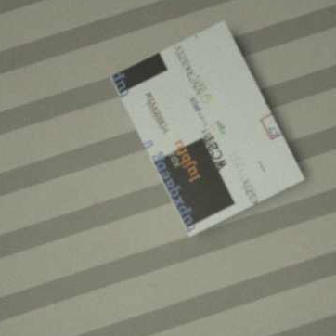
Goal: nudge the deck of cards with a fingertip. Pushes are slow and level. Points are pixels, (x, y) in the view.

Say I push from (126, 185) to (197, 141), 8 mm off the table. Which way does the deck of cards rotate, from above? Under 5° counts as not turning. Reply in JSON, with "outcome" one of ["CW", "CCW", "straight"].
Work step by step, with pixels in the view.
In the view, it goes mostly right.
The center of mass is at (208, 132).
The push's line passes through the center of mass.
Pushing right, through the center of mass, slides it with almost no turn.
Answer: {"outcome": "straight"}
